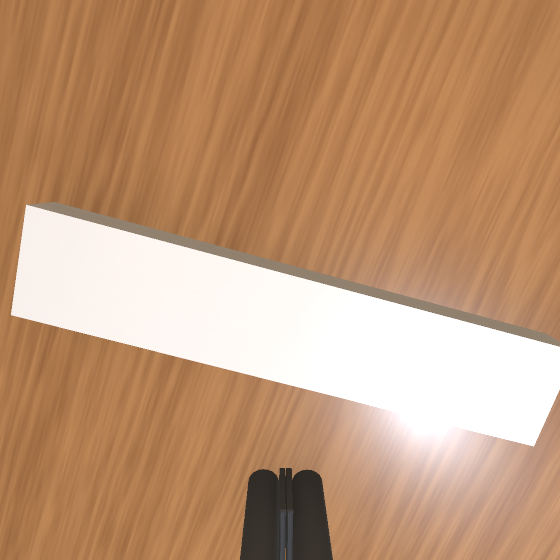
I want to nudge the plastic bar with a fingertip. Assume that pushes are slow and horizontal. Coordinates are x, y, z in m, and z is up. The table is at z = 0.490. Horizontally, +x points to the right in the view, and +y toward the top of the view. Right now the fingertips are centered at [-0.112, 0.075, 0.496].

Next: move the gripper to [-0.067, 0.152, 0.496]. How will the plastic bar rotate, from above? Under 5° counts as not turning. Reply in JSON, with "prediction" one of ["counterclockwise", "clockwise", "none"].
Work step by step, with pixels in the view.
The push goes from [285, 495] to [439, 270].
In the view, it goes mostly up.
The center of mass is at [295, 324].
The push's line passes right of the center of mass.
Pushing up, right of the center of mass, turns it counterclockwise.
Answer: {"prediction": "counterclockwise"}

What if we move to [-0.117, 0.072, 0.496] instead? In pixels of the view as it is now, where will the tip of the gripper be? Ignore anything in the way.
[270, 504]
